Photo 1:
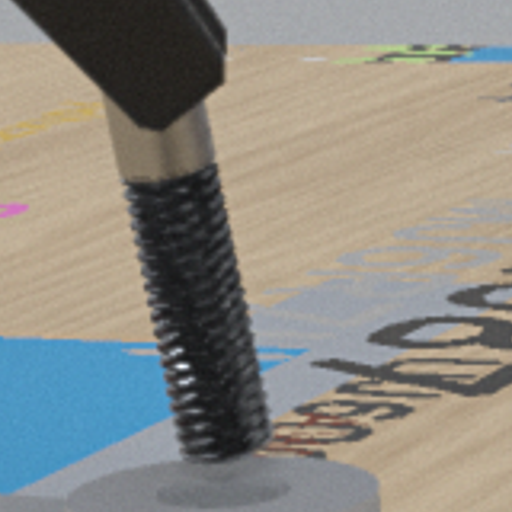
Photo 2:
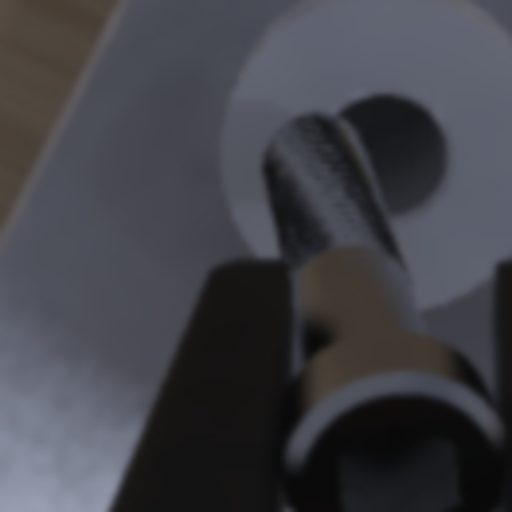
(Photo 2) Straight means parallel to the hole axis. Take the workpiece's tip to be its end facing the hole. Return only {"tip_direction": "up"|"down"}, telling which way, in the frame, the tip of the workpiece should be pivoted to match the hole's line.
{"tip_direction": "down"}
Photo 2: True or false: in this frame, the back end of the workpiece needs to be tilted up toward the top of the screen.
True
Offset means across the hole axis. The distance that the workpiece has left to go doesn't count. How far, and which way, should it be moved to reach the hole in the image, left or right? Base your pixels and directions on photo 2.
3.8 mm right
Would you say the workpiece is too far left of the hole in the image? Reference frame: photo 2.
Yes
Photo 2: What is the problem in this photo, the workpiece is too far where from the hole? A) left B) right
A
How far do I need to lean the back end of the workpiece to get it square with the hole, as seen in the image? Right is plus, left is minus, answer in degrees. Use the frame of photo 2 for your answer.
-7.8°
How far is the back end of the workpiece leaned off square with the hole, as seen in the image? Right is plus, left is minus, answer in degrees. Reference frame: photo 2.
7.8°
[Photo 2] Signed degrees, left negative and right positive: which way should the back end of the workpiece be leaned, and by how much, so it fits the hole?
-7.8°
